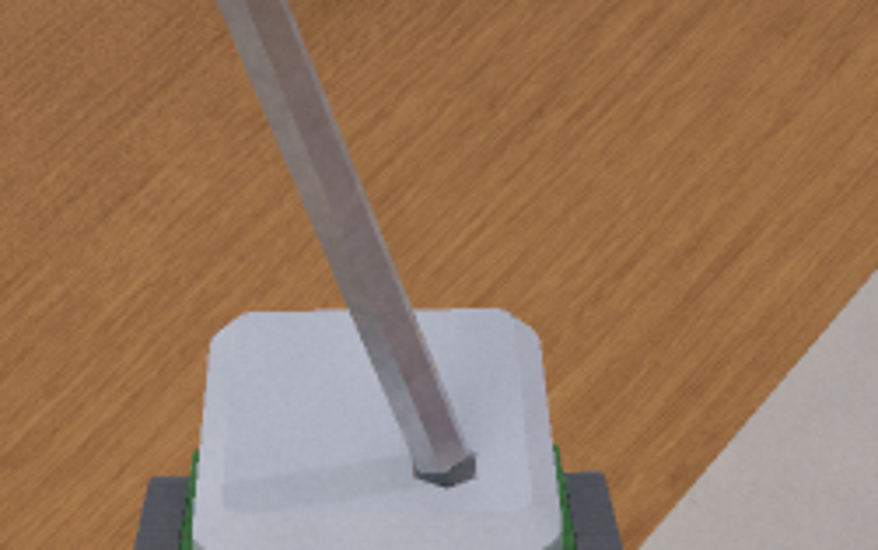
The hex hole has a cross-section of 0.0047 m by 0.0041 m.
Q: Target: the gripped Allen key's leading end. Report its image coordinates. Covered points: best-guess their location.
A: (443, 458)
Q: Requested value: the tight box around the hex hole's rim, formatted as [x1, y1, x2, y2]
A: [415, 446, 476, 484]
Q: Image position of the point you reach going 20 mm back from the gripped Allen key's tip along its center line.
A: (341, 215)
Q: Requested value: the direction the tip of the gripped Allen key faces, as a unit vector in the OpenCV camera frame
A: [0.34, 0.74, 0.58]
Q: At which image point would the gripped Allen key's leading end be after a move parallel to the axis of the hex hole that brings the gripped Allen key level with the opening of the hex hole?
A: (443, 465)
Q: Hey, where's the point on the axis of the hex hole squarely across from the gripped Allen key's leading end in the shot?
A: (446, 457)
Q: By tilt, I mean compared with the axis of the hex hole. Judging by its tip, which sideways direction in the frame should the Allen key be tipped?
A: Left
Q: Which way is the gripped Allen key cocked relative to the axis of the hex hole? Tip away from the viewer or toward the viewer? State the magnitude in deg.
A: 0.9° away
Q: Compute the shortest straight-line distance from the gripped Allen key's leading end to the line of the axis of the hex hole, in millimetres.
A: 0.2
